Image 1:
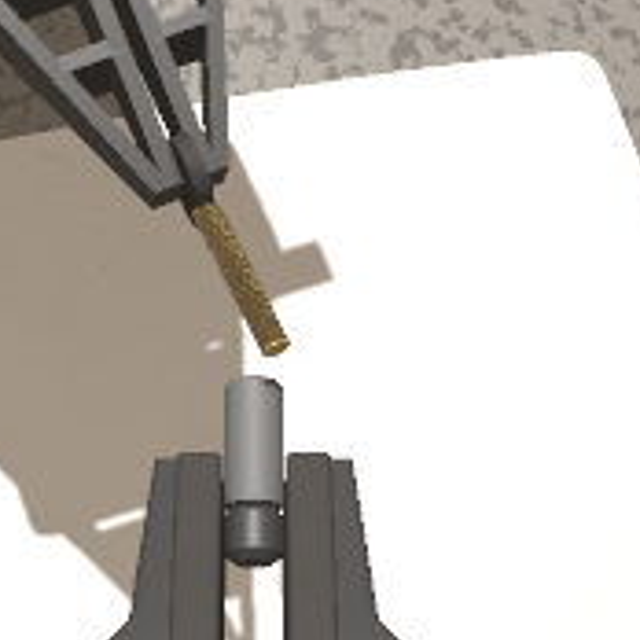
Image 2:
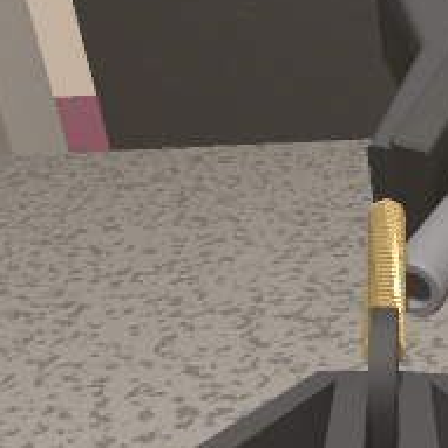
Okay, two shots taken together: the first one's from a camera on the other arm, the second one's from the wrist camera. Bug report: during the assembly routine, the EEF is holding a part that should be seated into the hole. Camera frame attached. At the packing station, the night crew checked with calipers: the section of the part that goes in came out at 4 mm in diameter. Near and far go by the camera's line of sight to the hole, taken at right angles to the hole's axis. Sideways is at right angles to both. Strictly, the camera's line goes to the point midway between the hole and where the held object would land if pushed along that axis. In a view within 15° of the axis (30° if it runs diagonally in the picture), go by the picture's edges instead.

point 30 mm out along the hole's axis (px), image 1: [253, 191]
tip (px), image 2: [386, 214]
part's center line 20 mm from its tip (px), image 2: [384, 335]
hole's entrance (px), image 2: [411, 290]
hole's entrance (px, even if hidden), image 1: [253, 385]
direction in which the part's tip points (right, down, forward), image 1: [0.41, 0.84, -0.35]
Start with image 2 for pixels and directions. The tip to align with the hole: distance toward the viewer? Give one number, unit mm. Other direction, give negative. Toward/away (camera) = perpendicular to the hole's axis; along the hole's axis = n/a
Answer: -6.6
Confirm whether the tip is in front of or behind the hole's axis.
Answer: in front
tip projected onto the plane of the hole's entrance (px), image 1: [277, 356]
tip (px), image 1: [277, 349]
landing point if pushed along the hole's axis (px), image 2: [390, 210]
